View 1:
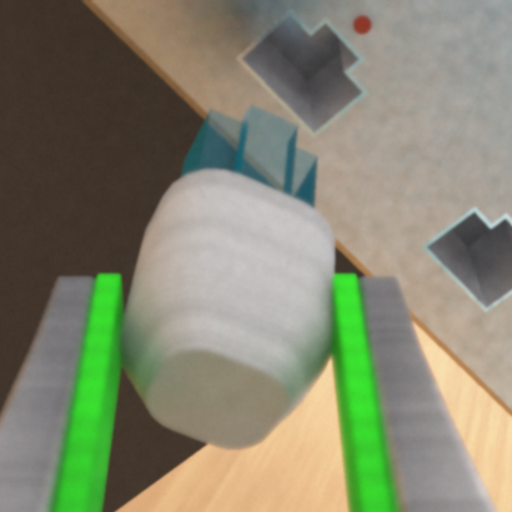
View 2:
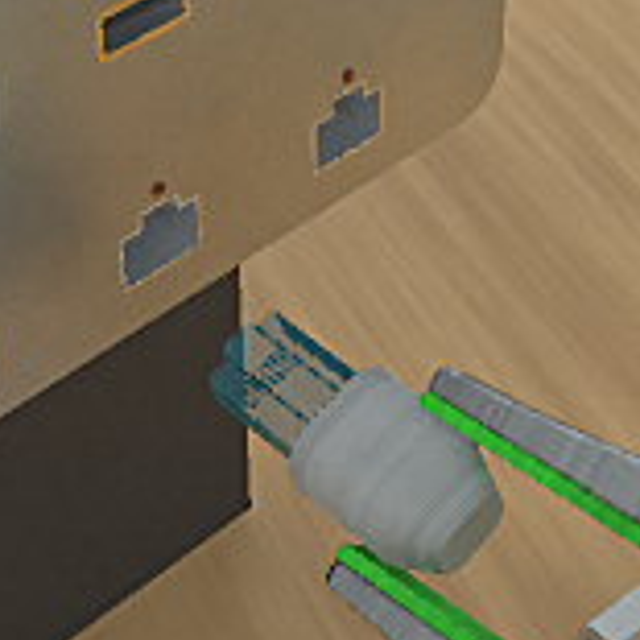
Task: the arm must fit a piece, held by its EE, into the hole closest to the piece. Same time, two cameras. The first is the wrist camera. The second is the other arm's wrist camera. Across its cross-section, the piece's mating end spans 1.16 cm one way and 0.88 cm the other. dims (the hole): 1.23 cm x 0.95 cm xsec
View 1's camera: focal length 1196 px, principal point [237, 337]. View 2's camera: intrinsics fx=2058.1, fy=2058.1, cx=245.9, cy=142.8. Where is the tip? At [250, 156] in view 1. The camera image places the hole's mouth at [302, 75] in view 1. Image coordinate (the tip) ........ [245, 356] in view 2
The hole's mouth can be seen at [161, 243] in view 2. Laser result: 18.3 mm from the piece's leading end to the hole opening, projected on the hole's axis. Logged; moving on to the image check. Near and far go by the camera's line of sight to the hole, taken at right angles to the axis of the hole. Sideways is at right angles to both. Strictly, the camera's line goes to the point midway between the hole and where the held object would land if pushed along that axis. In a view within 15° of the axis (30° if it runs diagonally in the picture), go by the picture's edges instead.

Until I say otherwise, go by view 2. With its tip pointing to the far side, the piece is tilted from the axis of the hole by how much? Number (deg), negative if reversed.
-6
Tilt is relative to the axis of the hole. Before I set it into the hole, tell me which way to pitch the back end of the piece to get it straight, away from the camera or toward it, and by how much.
Toward the camera by 6°
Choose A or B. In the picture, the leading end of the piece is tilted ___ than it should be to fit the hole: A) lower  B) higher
B
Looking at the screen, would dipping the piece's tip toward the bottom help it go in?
Yes
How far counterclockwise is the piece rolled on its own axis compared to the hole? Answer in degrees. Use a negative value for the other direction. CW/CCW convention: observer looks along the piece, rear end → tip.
22
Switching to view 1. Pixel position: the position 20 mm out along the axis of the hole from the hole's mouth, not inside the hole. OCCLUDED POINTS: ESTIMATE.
[311, 155]
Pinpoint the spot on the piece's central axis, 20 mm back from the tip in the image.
[233, 278]
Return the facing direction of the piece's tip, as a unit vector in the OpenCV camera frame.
[0.08, -0.64, 0.76]
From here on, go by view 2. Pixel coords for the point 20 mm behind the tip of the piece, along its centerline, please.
[368, 452]
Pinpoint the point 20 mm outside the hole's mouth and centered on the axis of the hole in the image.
[274, 317]
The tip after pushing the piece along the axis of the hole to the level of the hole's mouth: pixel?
[143, 287]
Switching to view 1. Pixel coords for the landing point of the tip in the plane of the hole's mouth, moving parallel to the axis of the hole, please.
[249, 83]
